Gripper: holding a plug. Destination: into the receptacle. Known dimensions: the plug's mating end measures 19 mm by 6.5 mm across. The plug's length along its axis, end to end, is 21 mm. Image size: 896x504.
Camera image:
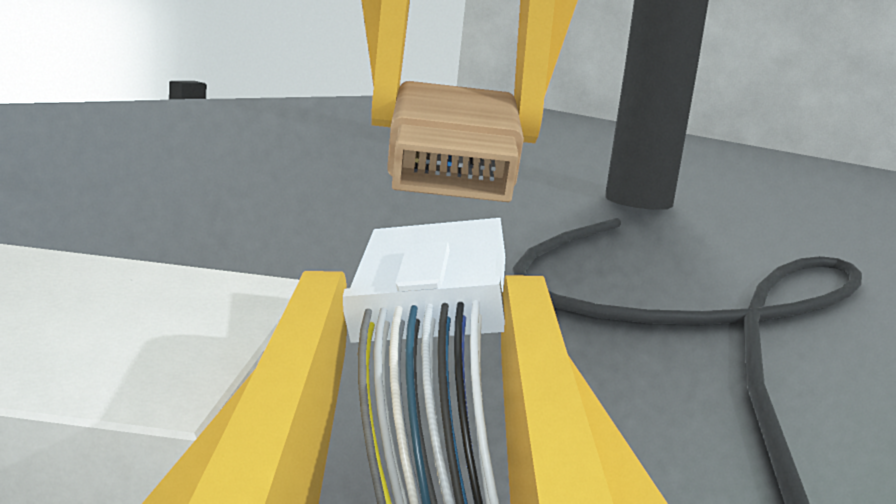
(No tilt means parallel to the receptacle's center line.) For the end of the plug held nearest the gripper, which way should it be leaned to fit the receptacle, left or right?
right

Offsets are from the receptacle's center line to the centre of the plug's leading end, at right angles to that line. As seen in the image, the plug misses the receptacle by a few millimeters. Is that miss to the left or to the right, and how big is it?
To the left, 2.1 mm

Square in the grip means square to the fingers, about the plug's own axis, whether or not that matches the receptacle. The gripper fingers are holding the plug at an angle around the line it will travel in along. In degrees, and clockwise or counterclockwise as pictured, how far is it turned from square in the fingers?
9.4 degrees, counterclockwise

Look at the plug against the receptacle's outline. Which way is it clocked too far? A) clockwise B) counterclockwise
B

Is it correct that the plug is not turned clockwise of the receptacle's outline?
Yes
